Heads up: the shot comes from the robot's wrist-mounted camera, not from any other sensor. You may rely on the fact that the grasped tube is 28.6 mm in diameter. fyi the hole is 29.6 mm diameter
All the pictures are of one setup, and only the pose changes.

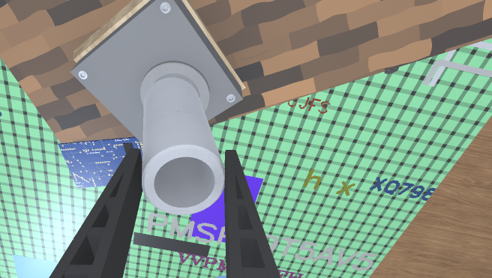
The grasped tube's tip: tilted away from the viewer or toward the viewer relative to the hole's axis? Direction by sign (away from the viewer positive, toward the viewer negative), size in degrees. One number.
+8

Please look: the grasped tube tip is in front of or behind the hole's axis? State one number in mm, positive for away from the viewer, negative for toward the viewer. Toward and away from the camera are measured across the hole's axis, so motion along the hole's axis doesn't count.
-11.7

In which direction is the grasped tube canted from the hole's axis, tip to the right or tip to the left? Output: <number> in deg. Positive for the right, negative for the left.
-7

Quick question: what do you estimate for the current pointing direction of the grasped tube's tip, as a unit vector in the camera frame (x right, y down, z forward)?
[-0.15, -0.55, 0.82]

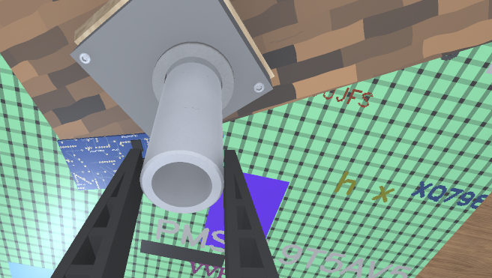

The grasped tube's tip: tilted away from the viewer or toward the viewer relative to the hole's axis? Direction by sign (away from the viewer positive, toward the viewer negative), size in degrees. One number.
0

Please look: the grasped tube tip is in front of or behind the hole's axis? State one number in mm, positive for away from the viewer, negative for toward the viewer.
0.0

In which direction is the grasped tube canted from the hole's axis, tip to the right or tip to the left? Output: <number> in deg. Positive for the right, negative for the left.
0

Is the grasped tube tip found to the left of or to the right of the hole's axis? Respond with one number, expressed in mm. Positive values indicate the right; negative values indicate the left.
0.0

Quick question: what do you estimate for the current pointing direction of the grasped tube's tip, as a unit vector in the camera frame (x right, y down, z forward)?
[0.02, -0.65, 0.76]

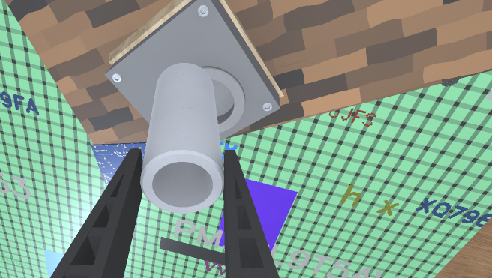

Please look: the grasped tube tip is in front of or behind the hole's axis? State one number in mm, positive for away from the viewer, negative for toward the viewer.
-14.6

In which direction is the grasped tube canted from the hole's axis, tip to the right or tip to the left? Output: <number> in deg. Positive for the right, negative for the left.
-8

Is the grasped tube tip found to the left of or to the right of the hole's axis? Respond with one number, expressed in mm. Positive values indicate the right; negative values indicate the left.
-14.0

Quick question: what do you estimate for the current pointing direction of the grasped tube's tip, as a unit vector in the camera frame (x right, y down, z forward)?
[-0.04, -0.65, 0.76]

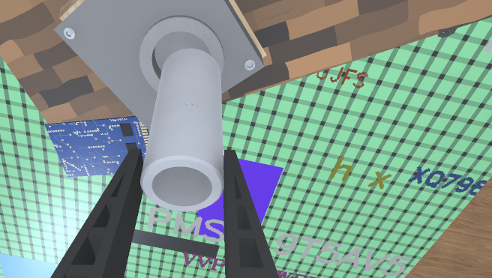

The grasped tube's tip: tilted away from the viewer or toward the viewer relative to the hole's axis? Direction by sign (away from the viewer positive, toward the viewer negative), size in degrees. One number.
-7

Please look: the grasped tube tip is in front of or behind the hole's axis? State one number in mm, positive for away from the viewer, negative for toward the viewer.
+2.7

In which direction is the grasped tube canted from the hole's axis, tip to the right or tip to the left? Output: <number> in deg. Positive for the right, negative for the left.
-2

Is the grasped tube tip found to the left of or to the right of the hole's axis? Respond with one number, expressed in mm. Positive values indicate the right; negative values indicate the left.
+5.7

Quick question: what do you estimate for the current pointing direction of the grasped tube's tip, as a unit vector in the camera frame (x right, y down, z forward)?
[0.01, -0.74, 0.68]

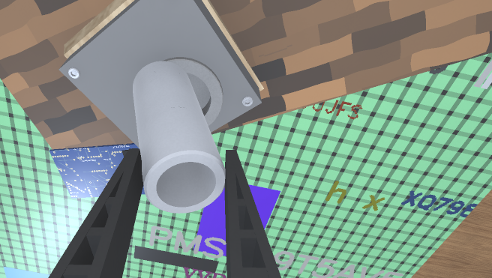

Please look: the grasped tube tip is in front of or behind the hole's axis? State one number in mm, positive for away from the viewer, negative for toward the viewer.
-4.8

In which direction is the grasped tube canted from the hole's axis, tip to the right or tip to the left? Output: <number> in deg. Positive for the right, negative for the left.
-13

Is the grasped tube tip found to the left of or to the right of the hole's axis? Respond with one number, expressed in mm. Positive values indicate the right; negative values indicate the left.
-10.7

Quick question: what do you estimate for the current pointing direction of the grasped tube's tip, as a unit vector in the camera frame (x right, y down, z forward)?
[-0.22, -0.65, 0.73]

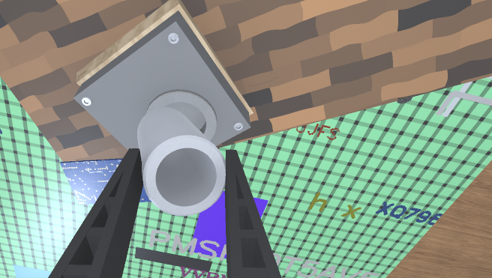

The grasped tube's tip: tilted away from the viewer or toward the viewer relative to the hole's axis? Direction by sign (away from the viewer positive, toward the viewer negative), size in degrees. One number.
+25

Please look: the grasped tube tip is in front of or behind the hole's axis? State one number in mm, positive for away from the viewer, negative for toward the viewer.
-6.1

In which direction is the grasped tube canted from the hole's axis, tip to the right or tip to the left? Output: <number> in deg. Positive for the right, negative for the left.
-9

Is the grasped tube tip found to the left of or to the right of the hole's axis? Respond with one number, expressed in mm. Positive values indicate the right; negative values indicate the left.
-8.0

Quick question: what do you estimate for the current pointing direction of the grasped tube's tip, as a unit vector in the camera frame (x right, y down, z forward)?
[-0.22, -0.33, 0.92]

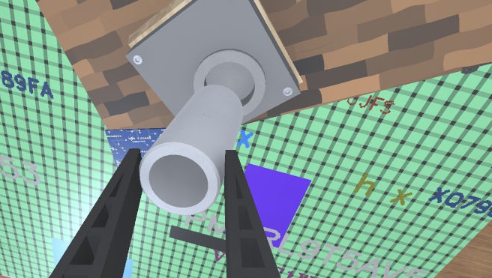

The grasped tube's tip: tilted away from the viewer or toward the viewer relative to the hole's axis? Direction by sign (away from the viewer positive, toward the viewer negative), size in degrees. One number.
+9

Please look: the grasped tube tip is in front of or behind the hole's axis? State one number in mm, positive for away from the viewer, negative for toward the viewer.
+0.7

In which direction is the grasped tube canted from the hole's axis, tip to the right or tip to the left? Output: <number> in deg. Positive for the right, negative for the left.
+6

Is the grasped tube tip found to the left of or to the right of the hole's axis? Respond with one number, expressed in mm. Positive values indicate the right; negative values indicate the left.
-4.9

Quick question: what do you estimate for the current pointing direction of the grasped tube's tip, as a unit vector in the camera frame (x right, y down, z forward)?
[0.19, -0.50, 0.85]

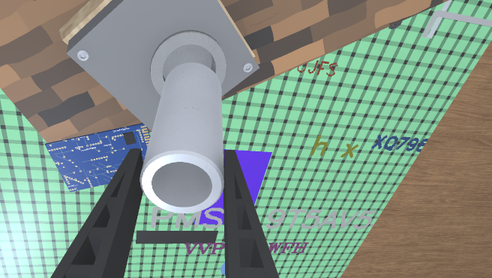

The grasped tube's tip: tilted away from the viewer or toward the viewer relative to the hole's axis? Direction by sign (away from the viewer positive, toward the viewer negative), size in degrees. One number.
+7

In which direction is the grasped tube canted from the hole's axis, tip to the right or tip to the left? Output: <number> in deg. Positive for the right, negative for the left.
+12

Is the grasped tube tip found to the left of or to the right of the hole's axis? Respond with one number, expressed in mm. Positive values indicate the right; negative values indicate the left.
-2.3

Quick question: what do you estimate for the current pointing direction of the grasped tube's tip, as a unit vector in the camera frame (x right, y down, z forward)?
[0.02, -0.65, 0.76]
